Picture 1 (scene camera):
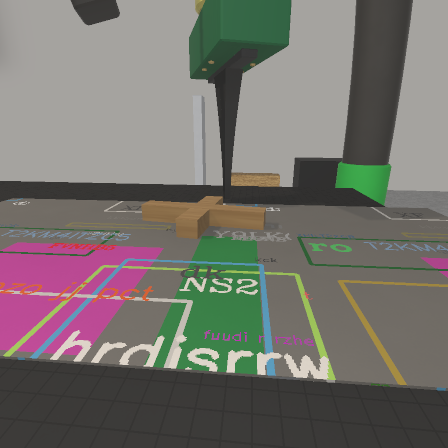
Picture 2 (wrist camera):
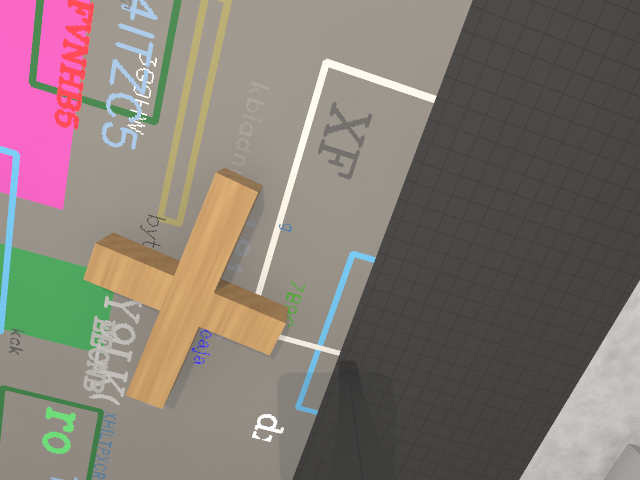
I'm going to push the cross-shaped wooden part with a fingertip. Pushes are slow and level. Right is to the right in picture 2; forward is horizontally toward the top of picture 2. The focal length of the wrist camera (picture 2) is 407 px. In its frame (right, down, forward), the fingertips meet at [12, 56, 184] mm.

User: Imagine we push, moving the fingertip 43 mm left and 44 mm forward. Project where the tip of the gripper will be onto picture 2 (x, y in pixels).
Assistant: [247, 275]

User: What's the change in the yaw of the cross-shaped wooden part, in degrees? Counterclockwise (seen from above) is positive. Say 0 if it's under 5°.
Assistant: 22
